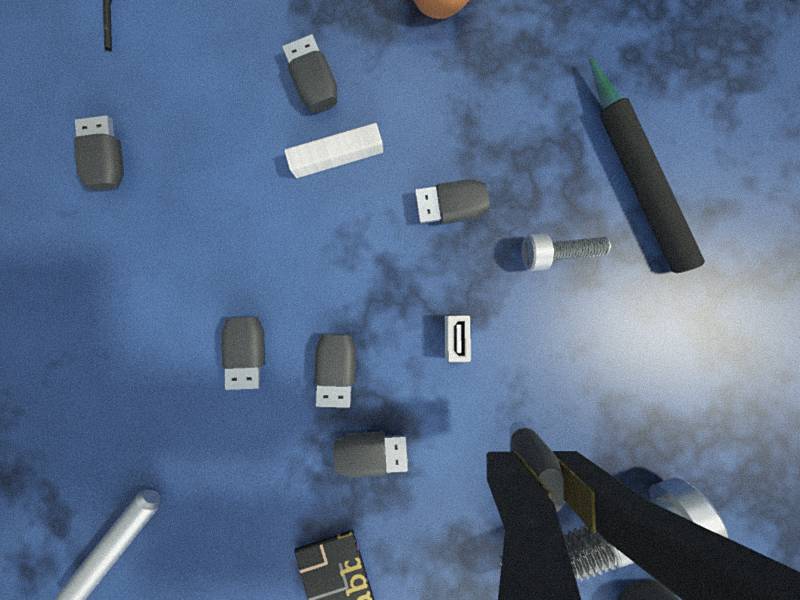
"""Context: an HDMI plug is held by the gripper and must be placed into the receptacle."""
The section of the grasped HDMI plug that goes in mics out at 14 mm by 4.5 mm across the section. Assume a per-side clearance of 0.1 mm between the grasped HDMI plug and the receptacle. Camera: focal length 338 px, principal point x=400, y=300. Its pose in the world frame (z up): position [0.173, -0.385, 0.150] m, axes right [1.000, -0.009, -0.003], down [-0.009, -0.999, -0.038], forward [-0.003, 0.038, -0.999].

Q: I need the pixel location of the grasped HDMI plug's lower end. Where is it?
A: x=515, y=440
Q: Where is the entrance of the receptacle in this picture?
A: x=459, y=338
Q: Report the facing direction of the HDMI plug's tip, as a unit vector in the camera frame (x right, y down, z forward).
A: [0.02, -0.05, 1.00]
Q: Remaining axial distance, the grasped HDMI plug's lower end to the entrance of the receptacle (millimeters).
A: Can't tell exactly when looking along the axis: probably 9 to 24 mm. A side view would help.
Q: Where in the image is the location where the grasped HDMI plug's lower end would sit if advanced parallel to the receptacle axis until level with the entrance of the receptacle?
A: x=503, y=426
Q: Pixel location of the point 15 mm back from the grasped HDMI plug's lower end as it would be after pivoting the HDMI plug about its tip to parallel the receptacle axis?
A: x=531, y=458
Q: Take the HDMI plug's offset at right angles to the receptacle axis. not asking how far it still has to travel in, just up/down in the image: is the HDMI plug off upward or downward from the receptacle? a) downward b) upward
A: a
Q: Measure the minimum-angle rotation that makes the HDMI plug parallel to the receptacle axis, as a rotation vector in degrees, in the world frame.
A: [-5, 1, 0]
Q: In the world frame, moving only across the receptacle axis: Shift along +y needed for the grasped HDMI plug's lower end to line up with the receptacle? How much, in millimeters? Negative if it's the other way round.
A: 35.4
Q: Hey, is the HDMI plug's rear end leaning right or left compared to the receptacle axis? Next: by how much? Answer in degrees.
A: 1° left
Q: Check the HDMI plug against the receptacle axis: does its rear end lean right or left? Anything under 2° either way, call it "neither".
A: neither
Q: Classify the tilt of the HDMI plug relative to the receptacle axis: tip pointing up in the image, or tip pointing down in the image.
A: Up
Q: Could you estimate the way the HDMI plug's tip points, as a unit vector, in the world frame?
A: [0.02, 0.08, -1.00]
